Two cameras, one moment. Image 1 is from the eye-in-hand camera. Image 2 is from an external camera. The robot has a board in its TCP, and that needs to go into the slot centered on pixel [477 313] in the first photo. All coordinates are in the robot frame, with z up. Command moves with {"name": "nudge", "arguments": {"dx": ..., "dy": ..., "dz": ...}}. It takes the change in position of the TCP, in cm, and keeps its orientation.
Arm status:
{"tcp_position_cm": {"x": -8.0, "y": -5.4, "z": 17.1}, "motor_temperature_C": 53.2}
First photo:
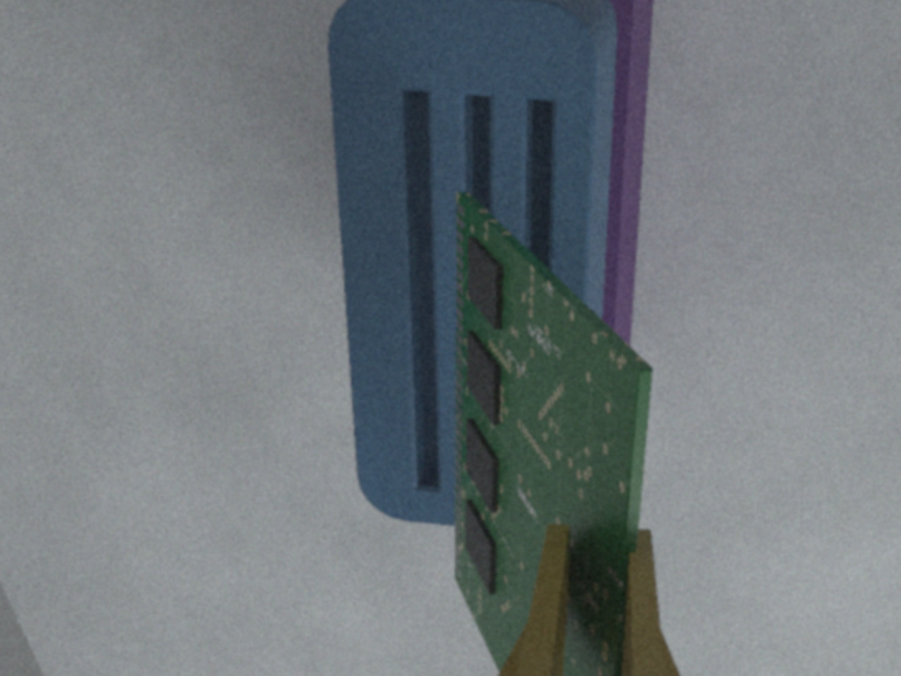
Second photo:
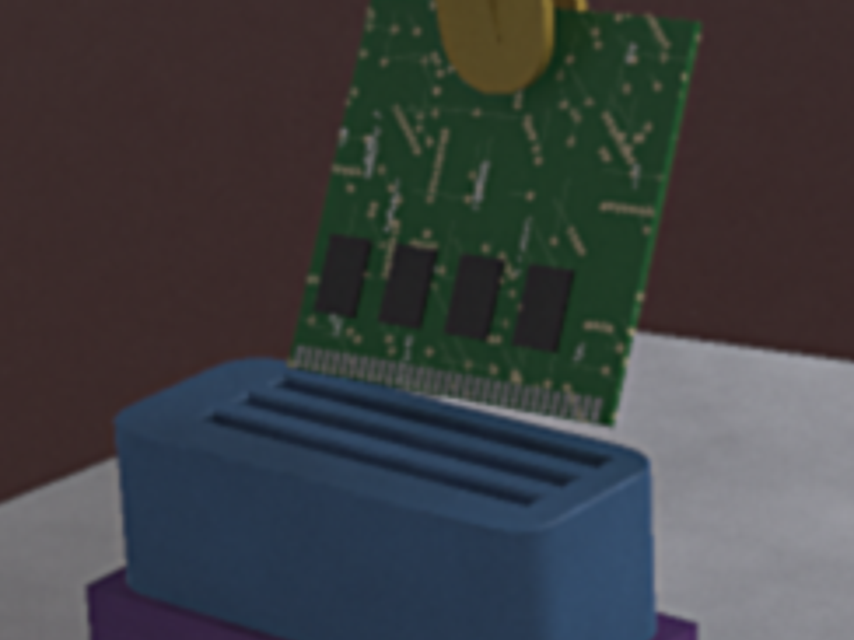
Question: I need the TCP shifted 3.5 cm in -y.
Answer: {"name": "nudge", "arguments": {"dx": 0.0, "dy": -3.5, "dz": 0.0}}

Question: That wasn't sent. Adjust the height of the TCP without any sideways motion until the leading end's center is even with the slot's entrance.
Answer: {"name": "nudge", "arguments": {"dx": 0.0, "dy": 0.0, "dz": -1.0}}

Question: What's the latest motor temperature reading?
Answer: 53.2 C
